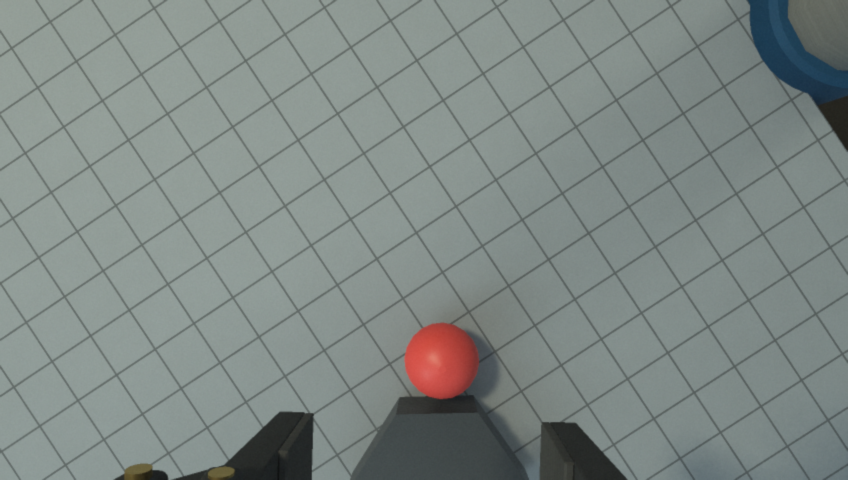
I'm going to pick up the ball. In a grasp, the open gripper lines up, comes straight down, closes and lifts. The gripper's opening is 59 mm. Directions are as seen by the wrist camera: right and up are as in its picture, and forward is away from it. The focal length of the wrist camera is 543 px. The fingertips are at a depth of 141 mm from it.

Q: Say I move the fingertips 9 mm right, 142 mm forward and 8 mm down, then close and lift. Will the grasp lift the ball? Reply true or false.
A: true

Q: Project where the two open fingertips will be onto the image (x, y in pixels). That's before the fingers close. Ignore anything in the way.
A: [385, 362] and [498, 366]

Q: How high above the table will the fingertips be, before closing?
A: 23 mm
